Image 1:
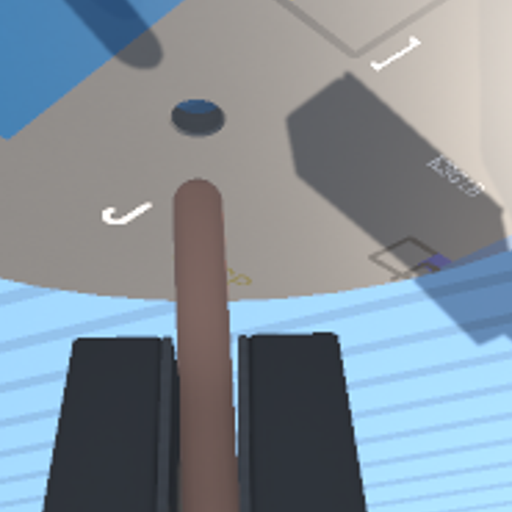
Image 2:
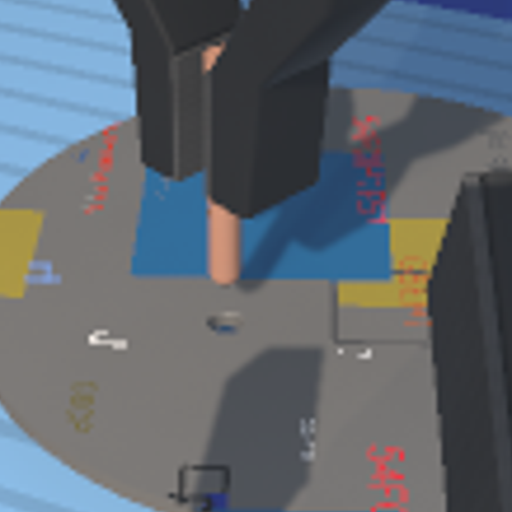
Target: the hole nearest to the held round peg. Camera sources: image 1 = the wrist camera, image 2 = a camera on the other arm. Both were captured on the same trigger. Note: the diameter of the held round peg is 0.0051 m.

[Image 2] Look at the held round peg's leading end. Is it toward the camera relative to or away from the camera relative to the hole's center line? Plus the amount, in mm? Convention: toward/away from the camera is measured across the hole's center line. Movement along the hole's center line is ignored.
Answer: toward, 0.1 mm
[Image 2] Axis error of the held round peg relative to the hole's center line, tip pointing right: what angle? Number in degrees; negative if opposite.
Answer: +0.5
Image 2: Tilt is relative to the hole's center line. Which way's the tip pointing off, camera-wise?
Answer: Away from the camera.
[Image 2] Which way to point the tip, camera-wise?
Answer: Toward the camera.
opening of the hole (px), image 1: (196, 118)
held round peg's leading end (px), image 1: (196, 183)
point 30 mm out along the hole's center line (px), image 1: (195, 377)
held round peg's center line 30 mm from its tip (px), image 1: (209, 467)
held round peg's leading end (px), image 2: (225, 281)
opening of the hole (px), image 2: (225, 322)
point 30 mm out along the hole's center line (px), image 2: (226, 165)
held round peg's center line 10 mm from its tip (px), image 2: (224, 232)
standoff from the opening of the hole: 8.2 mm
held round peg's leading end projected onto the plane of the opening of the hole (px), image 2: (225, 322)
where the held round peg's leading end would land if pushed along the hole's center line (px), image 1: (197, 119)
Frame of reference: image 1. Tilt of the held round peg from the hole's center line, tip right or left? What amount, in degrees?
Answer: left, 2.3 degrees
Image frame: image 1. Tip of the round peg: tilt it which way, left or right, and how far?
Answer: 2.3° to the right
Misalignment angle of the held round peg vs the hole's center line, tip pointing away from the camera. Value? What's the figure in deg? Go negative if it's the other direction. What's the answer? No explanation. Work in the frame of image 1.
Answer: -2.7
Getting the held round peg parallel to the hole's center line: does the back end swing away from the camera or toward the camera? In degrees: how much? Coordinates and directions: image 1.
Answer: toward, 2.7 degrees
